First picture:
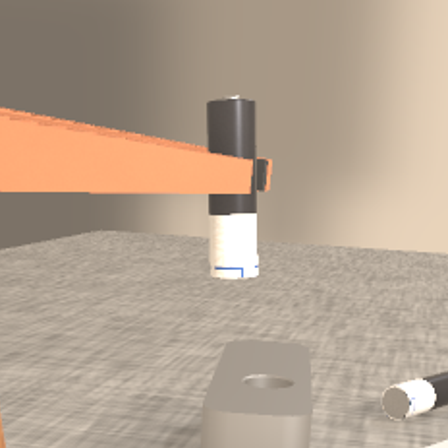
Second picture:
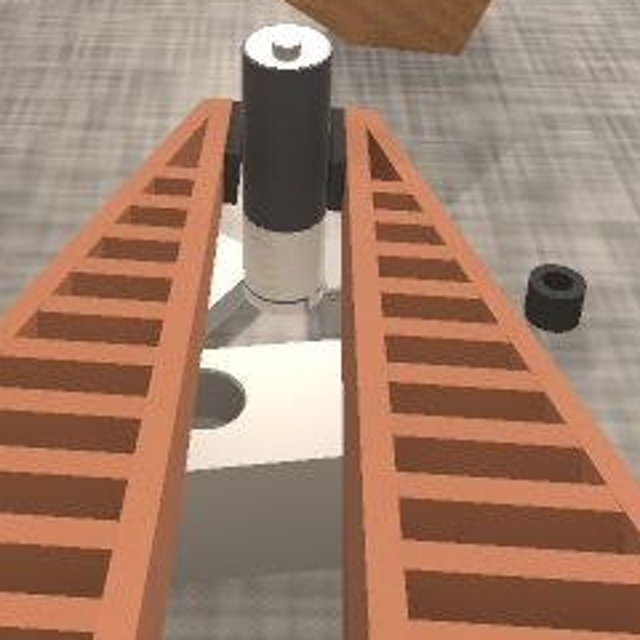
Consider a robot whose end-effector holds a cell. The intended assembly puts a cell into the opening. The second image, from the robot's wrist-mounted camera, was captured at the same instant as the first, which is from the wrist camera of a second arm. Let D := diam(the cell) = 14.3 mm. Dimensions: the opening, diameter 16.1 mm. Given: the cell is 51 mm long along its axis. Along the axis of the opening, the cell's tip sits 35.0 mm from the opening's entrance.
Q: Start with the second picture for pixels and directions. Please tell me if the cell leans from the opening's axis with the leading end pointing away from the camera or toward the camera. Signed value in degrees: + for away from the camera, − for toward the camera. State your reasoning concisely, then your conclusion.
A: If it were straight, the cell would be seen about 52° from end-on
It's seen about 48° from end-on
Its tail end leans 52 - 48 = 4° toward the camera, so its leading end points away from the camera
So: 4

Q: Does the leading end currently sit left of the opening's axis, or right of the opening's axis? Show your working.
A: Leading end at [283, 288], opening at [202, 398]
Gap along the axis ≈ 35.0 mm
Pushed straight in, it lands at [276, 437]
Its miss has a component of 74.8 px right
Scale that way ≈ 5.18 px/mm
Offset = 74.8 / 5.18 = 14.4 mm
So: Right

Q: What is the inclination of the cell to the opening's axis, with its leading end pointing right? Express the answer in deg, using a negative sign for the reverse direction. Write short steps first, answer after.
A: Leading end at [283, 288]
50 mm back along its center line: [287, 46]
If it were straight, that would be at [296, 34]
The difference has a component of 9.7 px left
At about 6.36 px/mm, that's 9.7 / 6.36 = 1.5 mm
Its tail end leans asin(1.5 / 50) = 2° that way, so its leading end points right
So: 2

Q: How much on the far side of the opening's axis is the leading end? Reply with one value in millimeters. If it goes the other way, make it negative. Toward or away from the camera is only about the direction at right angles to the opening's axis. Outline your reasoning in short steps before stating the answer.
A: The second picture: leading end at [283, 288], opening at [202, 398]
The first picture: leading end at [233, 277], opening at [268, 381]
Let g be the gap along the axis, d the offset away from the second picture's camera, and s the offset to the right in the second picture
s ≈ 14.4 mm
In the second picture it looks 18.6 mm out along the axis: 0.74 g + 0.68 d - 0.03 s = 18.6
In the first picture it looks -12.4 mm across the axis (right is positive): 0.99 d - 0.17 s = -12.4
Solving: g = 35.0 mm, d = -10.1 mm
So: -10.1
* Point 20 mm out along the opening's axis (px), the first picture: [272, 321]
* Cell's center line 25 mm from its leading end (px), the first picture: [232, 191]
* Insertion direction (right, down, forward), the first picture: [-0.04, 0.96, 0.29]
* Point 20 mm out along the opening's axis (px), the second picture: [203, 317]
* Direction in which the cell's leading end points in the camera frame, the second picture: [-0.01, 0.85, 0.52]
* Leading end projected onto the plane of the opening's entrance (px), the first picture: [228, 389]

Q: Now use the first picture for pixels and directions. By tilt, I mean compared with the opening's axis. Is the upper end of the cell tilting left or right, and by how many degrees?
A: Left, 4 degrees
